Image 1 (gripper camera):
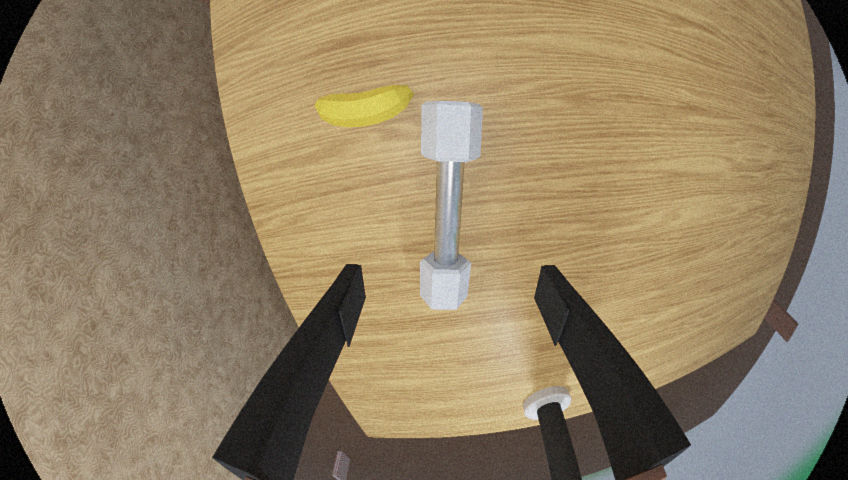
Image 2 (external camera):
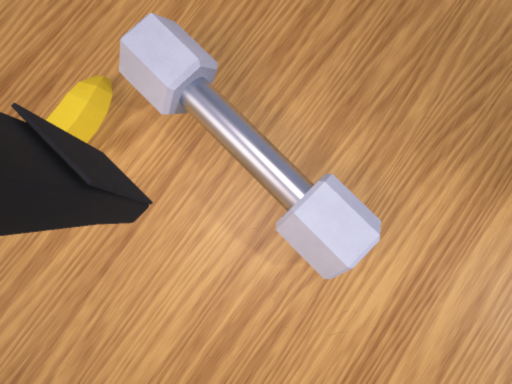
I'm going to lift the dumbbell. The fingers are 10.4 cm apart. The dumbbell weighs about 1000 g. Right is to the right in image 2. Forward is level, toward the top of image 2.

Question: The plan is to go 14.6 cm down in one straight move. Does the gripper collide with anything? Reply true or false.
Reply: true
